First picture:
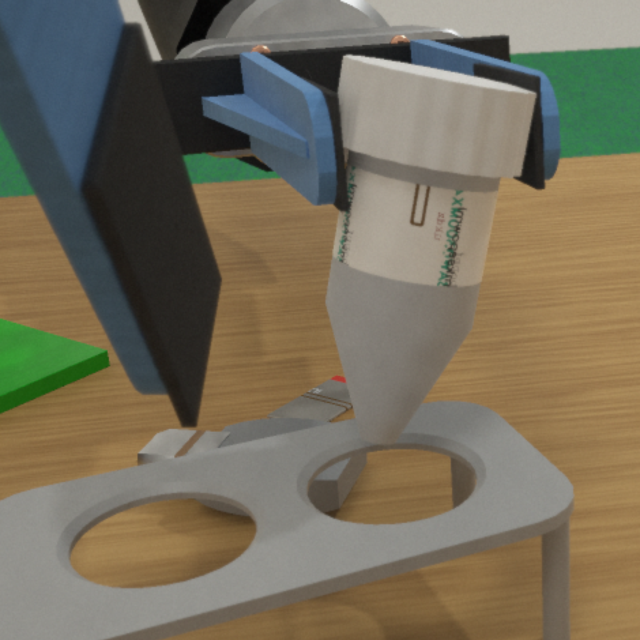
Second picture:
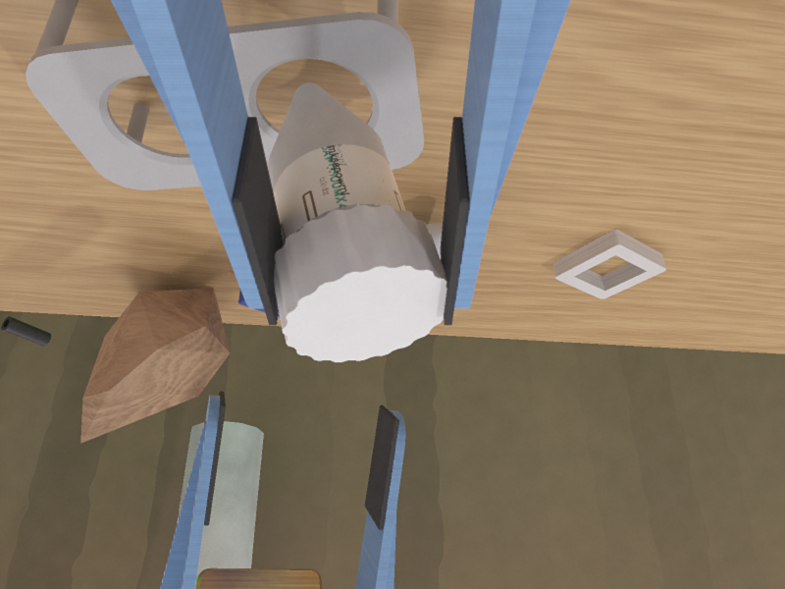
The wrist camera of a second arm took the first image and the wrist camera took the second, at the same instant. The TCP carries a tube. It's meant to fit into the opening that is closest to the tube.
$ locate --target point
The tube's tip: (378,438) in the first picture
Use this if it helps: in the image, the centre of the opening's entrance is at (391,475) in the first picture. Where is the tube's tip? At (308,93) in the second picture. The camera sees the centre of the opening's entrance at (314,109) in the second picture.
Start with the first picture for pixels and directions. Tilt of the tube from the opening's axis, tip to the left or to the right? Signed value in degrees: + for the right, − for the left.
-13.2
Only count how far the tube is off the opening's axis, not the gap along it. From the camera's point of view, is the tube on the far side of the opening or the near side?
The far side
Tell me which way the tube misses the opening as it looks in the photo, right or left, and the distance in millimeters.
Left, 2.0 millimeters
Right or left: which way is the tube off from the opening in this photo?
It's off to the left.
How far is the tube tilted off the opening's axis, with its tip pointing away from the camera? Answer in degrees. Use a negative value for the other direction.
-6.8
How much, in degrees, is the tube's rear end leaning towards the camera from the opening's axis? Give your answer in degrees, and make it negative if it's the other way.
-6.8
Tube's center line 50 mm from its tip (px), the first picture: (424,171)
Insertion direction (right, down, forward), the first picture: [0.02, 0.91, 0.40]
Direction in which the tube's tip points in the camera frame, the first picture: [-0.19, 0.95, 0.26]
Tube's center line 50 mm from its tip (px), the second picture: (350,250)
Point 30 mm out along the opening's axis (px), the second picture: (307,201)
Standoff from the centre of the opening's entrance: 3.5 mm
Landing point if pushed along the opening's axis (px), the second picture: (309,83)
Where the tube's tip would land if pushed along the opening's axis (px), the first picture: (379,454)
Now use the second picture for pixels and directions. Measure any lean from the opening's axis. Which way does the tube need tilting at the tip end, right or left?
Right
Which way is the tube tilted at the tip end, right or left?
Left
